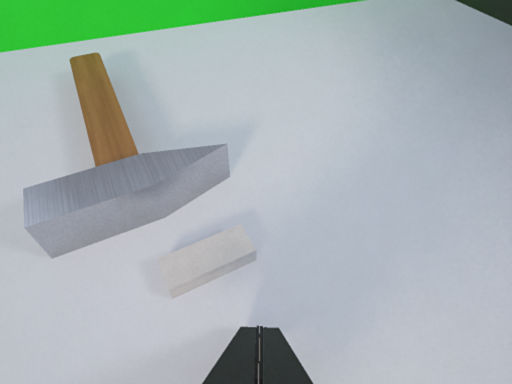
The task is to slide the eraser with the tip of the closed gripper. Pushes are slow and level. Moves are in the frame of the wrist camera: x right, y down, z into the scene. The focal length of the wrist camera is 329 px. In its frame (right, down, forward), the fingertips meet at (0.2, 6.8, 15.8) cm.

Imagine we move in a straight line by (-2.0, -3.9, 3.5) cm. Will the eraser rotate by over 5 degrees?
Yes
